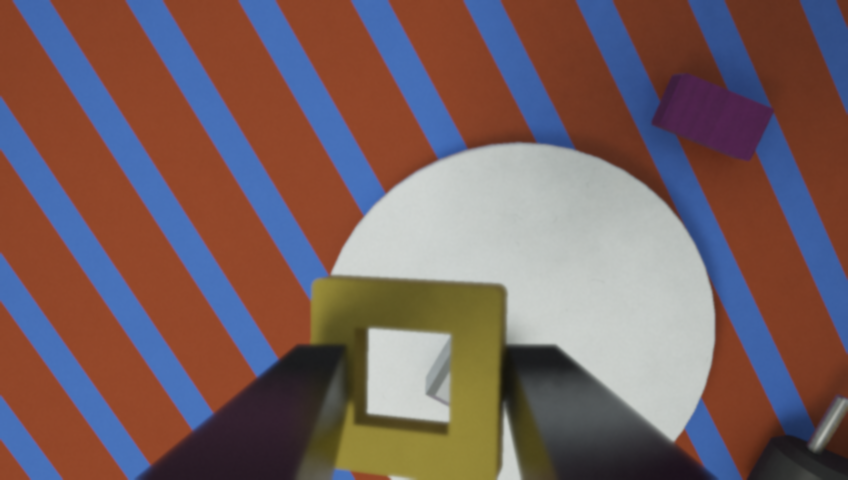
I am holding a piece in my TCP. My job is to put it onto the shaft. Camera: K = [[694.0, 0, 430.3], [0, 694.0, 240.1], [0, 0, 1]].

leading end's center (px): (413, 371)
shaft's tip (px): (466, 387)
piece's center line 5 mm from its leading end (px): (404, 378)
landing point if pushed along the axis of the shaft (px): (417, 282)
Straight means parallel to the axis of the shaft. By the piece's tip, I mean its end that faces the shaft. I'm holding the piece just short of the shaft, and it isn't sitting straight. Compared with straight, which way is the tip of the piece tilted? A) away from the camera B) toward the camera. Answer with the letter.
A
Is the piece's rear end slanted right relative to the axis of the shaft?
no
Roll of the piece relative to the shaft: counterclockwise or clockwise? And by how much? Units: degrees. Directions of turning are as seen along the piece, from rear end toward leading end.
counterclockwise, 29.2 degrees
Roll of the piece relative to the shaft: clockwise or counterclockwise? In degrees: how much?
counterclockwise, 29.2 degrees
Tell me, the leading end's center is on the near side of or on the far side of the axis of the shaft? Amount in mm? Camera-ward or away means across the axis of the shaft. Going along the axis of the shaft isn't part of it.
near side, 29.7 mm
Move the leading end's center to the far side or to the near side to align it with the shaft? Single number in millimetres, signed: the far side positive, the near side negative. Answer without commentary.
29.7
